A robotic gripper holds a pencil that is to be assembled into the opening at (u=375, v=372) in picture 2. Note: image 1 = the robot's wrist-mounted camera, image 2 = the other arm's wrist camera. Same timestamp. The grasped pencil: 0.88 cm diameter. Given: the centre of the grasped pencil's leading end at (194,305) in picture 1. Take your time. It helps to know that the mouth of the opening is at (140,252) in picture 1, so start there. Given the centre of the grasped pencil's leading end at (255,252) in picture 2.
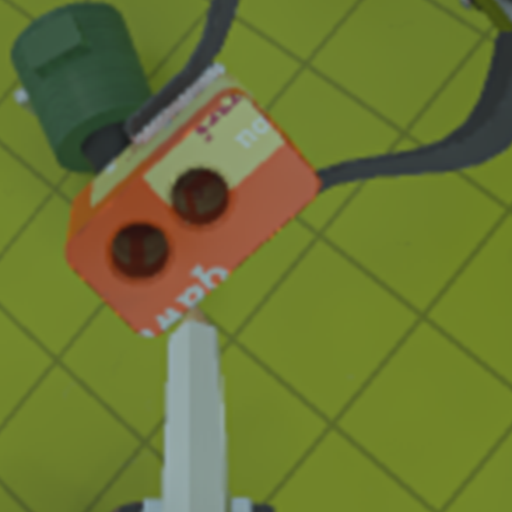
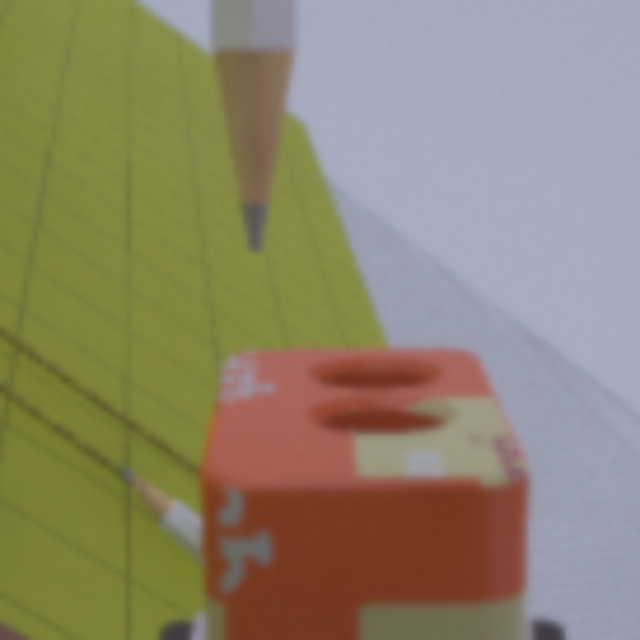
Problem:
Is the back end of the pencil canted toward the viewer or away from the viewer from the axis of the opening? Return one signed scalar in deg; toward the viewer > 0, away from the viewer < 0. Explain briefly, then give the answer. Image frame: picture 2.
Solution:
If it were straight, the pencil would be seen about 81° from end-on
It's seen about 85° from end-on
Its back end leans 85 - 81 = 4° away from the viewer, so its leading end points toward the viewer
Answer: -4

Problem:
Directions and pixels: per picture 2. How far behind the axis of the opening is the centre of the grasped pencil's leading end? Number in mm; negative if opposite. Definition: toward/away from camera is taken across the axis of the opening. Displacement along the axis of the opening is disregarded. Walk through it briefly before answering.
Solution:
Picture 2: leading end at (255,252), opening at (375,372)
Picture 1: leading end at (194,305), opening at (140,252)
Let g be the gap along the axis, d the offset away from picture 2's camera, and s the offset to the right in picture 2
s ≈ -11.2 mm
In picture 2 it looks 11.2 mm out along the axis: 0.97 g + 0.23 d + 0.01 s = 11.2
In picture 1 it looks 9.1 mm across the axis (right is positive): -0.77 d - 0.63 s = 9.1
Solving: g = 12.3 mm, d = -2.7 mm
Answer: -2.7
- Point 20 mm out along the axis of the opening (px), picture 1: (142,284)
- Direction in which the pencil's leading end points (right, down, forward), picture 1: [0.00, -0.38, 0.93]
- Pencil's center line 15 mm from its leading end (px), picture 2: (254,90)
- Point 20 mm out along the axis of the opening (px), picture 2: (374,164)
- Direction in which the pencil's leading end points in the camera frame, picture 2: [0.00, 0.98, 0.18]
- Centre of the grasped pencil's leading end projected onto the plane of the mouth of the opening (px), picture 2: (257,380)
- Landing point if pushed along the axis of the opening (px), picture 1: (190,284)

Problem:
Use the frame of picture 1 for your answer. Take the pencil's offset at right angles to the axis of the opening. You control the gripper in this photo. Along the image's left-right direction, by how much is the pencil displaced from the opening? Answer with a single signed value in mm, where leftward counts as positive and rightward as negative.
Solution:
-8.6 mm
